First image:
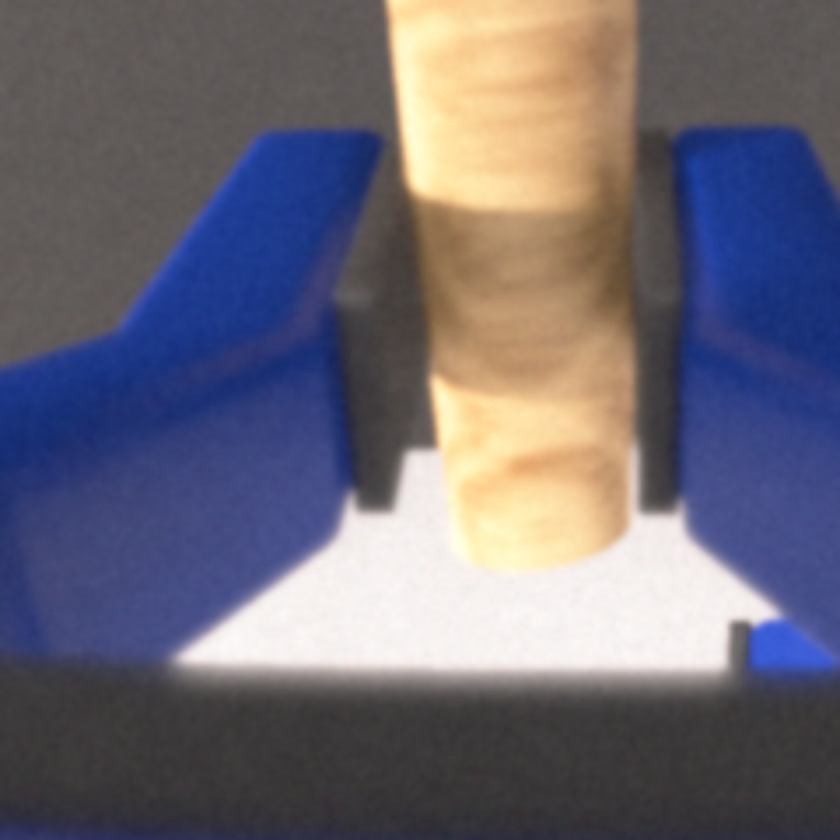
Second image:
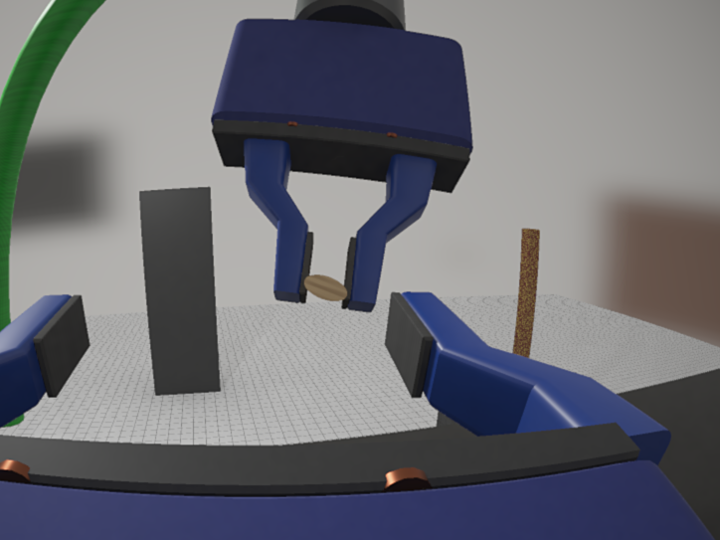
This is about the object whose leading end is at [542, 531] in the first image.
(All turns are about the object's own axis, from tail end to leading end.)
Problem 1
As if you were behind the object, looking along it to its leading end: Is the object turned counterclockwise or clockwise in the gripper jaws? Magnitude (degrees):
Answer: counterclockwise, 13°
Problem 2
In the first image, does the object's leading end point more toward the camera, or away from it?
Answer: away
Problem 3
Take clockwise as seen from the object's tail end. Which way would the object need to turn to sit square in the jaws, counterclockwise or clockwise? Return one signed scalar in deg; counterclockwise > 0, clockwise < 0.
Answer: -13
